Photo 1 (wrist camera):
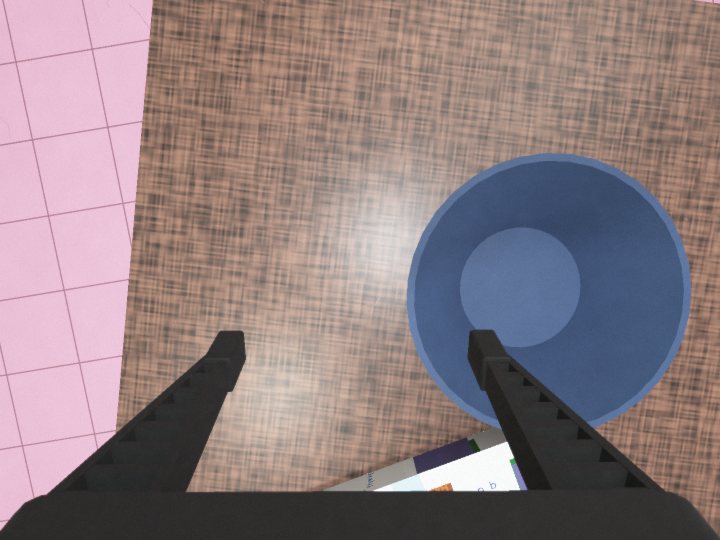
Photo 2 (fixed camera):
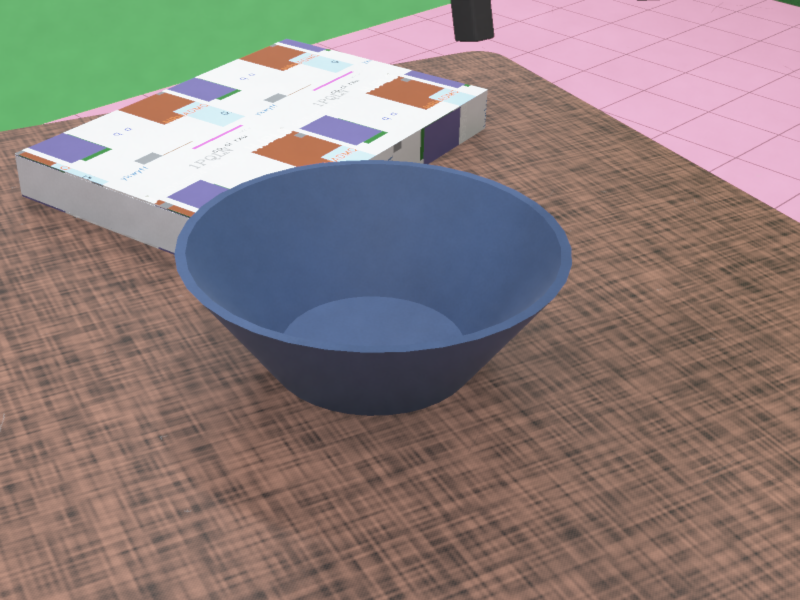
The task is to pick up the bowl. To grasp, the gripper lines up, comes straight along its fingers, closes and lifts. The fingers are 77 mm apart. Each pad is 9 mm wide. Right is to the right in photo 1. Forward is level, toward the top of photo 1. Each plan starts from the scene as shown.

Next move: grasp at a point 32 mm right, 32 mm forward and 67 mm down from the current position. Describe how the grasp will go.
It swings in the fingers, since they grip too far from its center of mass.

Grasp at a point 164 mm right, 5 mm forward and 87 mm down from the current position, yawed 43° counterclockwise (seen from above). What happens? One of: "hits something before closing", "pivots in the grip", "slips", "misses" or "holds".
hits something before closing

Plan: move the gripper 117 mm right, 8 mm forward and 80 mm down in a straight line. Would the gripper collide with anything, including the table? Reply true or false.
true

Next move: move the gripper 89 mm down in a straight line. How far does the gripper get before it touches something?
About 73 mm

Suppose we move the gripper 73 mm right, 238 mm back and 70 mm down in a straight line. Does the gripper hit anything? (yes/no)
no
